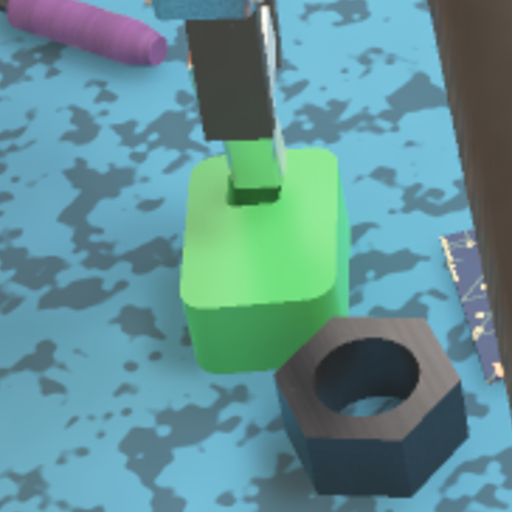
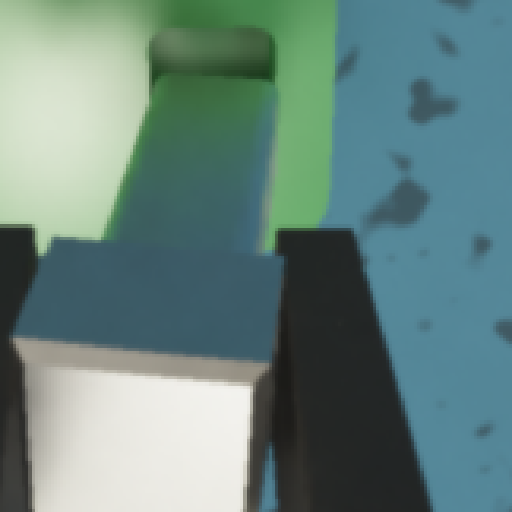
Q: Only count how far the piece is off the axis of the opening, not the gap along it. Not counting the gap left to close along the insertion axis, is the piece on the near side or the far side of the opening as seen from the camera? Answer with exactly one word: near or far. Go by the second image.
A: far
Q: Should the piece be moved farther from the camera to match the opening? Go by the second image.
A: No
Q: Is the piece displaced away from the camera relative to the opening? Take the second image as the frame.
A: Yes
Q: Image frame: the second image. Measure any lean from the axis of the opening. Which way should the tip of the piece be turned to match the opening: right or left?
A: Left
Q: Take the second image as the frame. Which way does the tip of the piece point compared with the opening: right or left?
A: Right
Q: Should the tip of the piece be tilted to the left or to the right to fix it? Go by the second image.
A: The tip should be tilted to the left.
